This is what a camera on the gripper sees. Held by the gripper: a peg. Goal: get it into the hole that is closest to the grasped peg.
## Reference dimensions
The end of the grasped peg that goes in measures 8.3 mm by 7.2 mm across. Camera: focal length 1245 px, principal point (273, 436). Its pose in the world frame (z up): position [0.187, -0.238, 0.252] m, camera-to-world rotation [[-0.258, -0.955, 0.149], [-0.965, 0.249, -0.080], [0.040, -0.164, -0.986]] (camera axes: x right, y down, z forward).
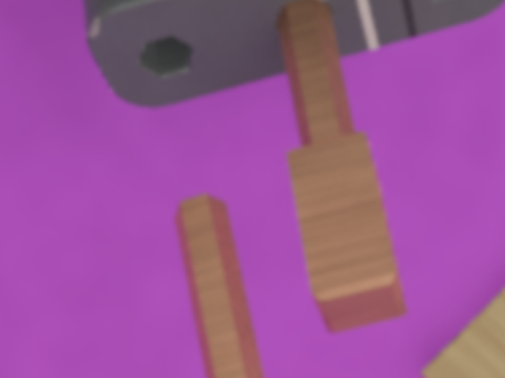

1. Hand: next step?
Swing the peg's back end 3 degrees left, pivoting on its leading end. Move the peg 1.8 mm left and 2.5 mm to the near side. Then guide it straight in.
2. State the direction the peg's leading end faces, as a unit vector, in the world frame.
[0.97, -0.07, -0.25]
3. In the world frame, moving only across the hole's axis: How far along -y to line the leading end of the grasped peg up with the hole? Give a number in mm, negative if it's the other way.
-1.8
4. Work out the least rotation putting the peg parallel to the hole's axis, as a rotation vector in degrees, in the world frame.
[-1, 1, -3]
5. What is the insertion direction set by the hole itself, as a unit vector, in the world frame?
[0.96, -0.12, -0.26]
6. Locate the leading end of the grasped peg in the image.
(199, 206)
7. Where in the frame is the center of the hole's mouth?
(166, 57)
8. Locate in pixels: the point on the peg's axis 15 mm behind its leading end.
(217, 291)
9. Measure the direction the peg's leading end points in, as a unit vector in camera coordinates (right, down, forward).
[-0.20, -0.90, 0.40]
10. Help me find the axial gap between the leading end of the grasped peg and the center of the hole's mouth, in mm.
27.0 mm
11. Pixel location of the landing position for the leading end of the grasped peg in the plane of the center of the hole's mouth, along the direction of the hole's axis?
(179, 66)
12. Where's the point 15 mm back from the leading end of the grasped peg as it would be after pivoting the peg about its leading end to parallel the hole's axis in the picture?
(211, 291)
